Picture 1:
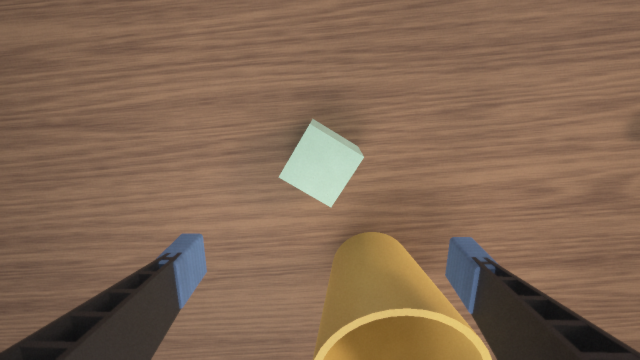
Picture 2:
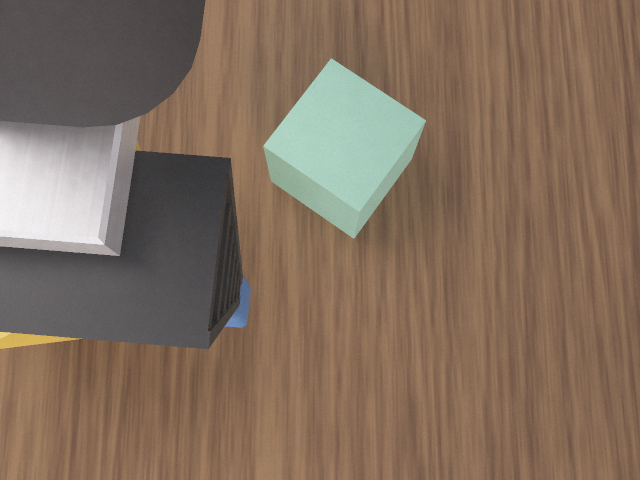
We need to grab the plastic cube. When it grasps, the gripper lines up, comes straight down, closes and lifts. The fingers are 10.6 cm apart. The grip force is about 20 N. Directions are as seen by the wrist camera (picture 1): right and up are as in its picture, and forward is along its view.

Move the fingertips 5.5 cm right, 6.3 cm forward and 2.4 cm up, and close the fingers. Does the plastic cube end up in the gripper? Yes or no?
No
